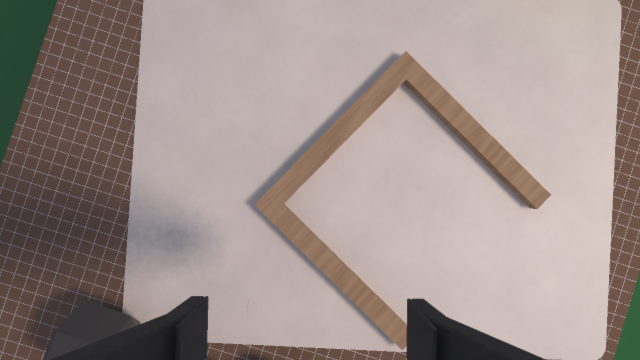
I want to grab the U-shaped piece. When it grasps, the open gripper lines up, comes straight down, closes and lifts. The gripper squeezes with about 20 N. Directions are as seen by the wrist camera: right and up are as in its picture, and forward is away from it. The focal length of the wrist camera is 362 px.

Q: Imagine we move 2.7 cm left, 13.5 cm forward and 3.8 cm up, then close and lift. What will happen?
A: It's held firmly, and lifts cleanly.
